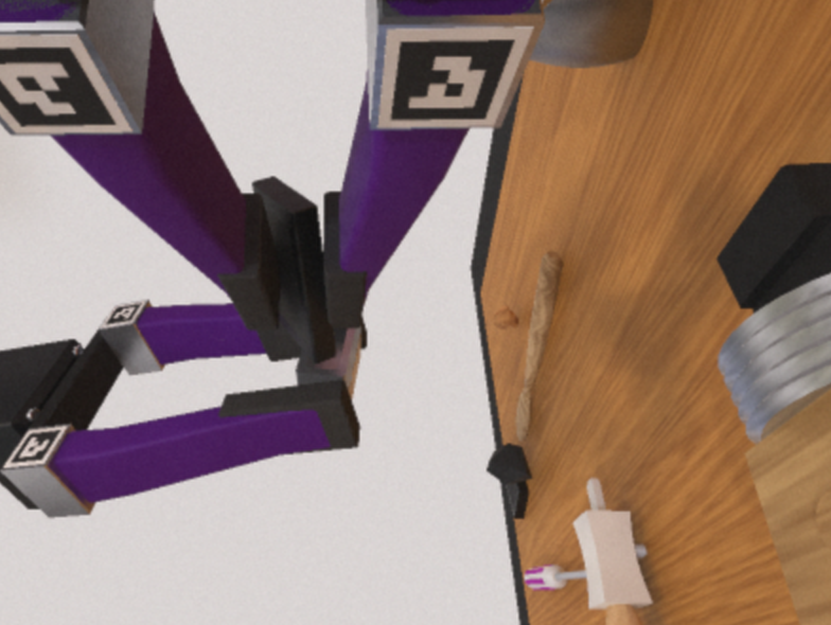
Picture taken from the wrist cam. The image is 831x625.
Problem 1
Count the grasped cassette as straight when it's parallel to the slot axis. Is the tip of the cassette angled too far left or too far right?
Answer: Too far right
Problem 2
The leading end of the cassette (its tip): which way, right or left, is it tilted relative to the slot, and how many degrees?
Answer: Right, 3°
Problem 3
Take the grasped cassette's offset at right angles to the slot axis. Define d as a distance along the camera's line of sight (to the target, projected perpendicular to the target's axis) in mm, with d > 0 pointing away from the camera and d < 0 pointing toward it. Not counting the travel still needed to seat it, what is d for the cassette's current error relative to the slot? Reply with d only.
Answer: -2.2
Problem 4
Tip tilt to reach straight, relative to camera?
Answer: 5° away from the camera.
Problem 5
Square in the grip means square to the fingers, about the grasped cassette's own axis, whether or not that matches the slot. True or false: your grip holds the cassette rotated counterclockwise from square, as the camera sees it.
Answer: True
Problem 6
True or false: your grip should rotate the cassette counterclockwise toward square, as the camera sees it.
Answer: False
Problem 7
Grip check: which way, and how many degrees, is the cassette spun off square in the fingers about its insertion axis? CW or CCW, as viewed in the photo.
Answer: CCW 27°
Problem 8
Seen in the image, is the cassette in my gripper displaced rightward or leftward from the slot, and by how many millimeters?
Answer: Leftward, 7.7 mm
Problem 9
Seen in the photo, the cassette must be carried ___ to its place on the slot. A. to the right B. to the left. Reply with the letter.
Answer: A
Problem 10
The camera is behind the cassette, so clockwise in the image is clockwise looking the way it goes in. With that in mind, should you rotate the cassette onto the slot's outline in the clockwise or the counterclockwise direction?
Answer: Rotate it in the clockwise direction.
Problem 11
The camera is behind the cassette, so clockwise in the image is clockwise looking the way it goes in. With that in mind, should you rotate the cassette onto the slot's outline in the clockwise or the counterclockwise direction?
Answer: Rotate it in the clockwise direction.
